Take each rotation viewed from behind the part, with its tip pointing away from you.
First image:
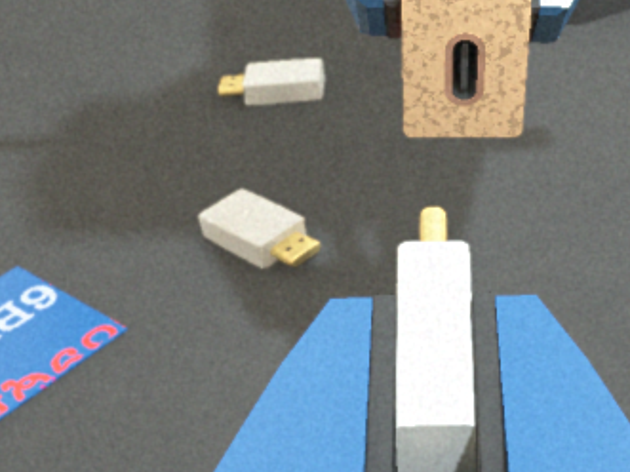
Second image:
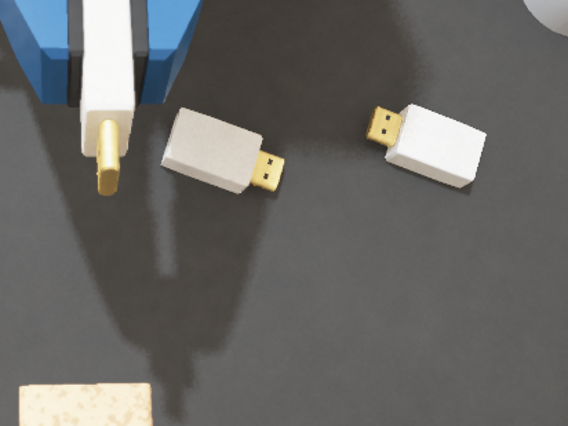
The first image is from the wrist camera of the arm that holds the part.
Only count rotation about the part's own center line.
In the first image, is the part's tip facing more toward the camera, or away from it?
away
